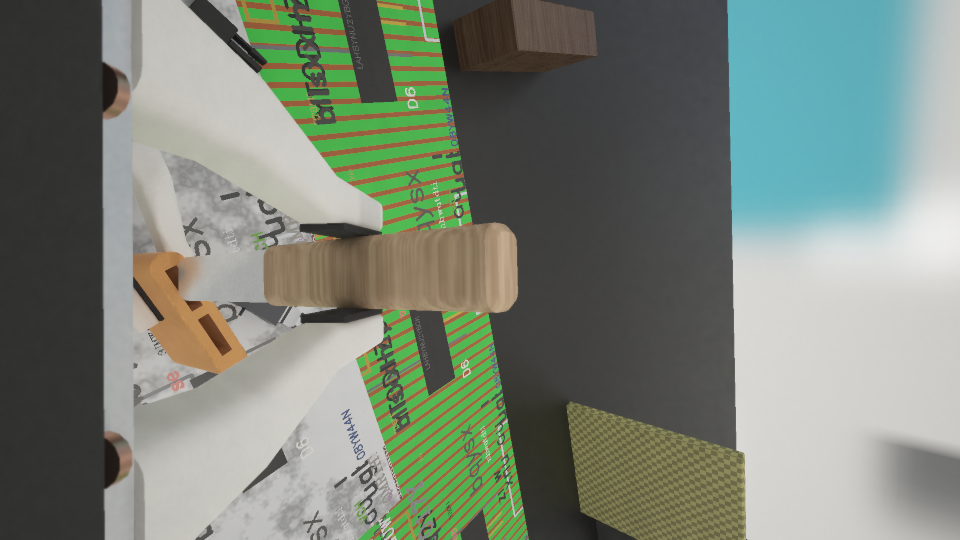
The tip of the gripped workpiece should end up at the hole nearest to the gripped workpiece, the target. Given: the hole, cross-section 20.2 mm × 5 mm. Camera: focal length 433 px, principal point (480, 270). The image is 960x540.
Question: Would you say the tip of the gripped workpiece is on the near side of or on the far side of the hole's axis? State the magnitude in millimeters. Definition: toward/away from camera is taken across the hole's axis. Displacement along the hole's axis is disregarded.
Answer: 2.6 mm to the near side
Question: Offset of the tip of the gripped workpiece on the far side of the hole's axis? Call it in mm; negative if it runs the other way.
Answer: -2.6
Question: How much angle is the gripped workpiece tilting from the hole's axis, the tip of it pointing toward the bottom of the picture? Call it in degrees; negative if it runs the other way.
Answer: 1
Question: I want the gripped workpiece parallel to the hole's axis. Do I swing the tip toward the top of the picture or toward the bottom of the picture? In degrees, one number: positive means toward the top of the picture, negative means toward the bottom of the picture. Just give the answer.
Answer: 1
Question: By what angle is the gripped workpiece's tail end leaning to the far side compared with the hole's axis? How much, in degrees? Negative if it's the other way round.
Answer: 0
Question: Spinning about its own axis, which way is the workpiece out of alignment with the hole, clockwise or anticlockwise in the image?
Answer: It's out clockwise.
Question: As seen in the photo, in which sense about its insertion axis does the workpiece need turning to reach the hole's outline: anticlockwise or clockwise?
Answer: anticlockwise
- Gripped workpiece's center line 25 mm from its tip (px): (208, 278)
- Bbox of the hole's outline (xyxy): [164, 265, 203, 311]
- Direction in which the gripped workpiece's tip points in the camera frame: [-0.83, 0.03, 0.56]
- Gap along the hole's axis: 1.8 mm
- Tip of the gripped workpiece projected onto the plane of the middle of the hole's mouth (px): (178, 279)
